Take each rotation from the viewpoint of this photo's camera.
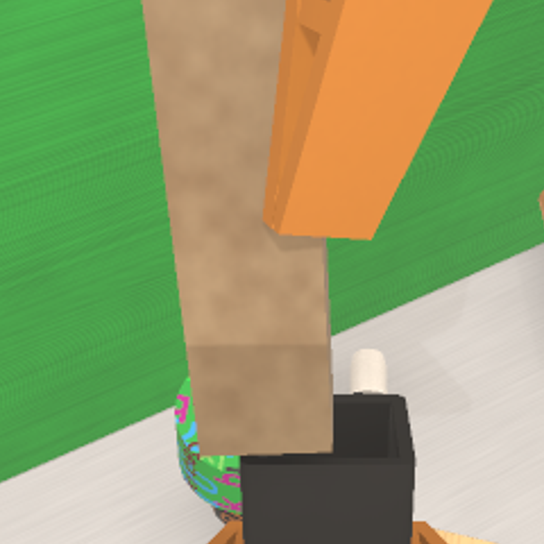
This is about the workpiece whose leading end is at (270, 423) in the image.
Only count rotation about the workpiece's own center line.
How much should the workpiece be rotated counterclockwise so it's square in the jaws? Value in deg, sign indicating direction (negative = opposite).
25.6
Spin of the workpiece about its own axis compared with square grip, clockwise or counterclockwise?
clockwise
